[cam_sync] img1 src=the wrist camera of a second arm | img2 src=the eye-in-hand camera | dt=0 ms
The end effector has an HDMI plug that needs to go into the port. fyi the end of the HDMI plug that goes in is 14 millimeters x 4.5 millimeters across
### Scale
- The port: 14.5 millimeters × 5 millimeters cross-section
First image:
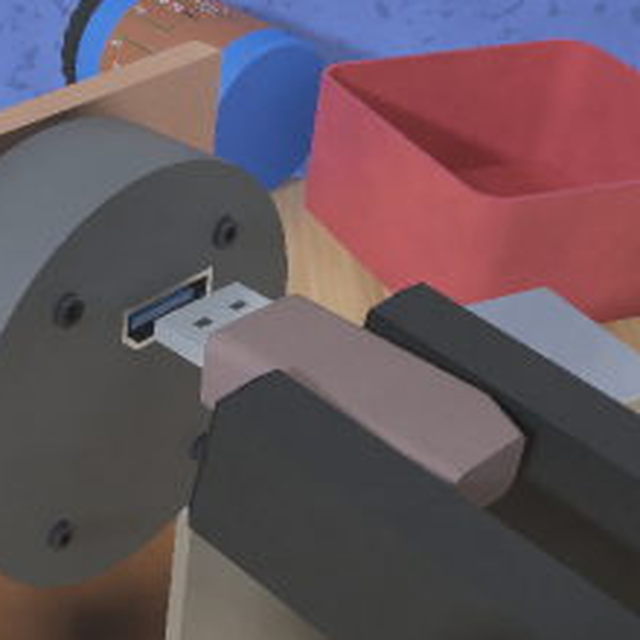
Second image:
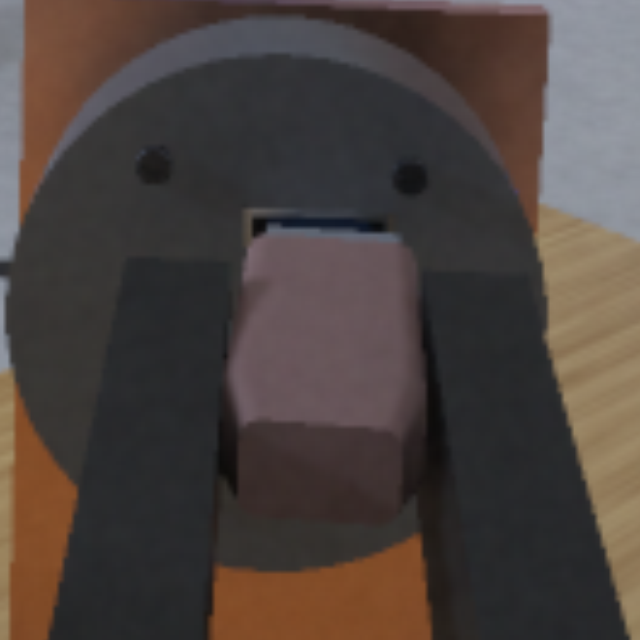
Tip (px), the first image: (193, 315)
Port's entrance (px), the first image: (167, 311)
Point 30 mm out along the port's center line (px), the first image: (368, 417)
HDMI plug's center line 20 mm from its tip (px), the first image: (319, 388)
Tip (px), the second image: (332, 249)
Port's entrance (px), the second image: (318, 240)
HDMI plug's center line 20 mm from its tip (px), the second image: (327, 337)
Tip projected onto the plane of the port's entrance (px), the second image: (331, 237)
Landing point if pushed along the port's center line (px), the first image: (174, 305)
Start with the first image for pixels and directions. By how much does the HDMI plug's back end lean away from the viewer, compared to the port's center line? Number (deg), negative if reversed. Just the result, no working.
-2
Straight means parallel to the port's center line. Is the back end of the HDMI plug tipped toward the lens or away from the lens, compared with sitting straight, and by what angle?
Toward the lens, 2°
